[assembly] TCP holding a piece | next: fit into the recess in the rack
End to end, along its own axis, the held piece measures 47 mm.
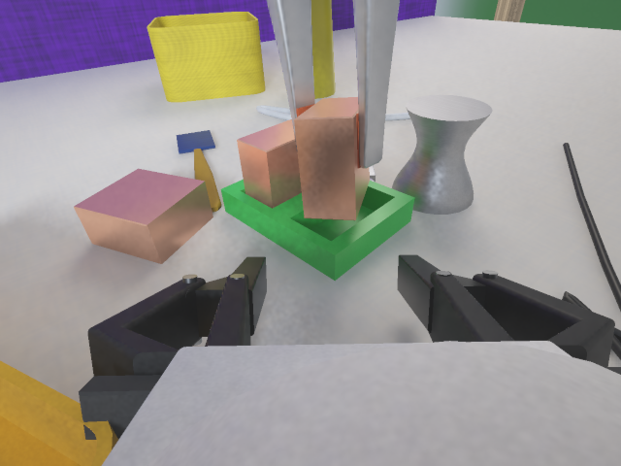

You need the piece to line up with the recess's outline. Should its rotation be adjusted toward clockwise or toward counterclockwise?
It should be adjusted toward clockwise.
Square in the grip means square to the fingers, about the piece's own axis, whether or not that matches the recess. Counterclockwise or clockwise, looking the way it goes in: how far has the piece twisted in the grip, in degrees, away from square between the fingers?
counterclockwise, 30 degrees
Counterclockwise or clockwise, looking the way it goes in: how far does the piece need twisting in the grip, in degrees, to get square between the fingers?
clockwise, 30 degrees
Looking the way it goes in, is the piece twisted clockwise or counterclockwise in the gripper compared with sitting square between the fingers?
It's twisted counterclockwise in the gripper.
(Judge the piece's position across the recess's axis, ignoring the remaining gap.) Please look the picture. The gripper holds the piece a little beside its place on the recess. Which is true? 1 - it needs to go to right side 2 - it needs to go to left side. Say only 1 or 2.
1
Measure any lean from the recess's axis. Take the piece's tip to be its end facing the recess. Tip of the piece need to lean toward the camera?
No
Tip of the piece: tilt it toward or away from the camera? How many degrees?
Away, 8°
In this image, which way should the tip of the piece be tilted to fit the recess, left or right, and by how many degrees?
Left, 4 degrees
